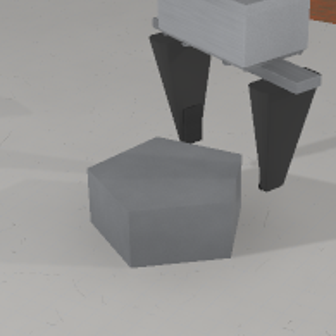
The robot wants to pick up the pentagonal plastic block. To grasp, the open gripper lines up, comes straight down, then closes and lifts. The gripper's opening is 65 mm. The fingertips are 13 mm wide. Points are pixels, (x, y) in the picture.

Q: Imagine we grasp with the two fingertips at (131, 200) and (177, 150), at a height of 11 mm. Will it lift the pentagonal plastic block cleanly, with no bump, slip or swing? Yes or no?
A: No
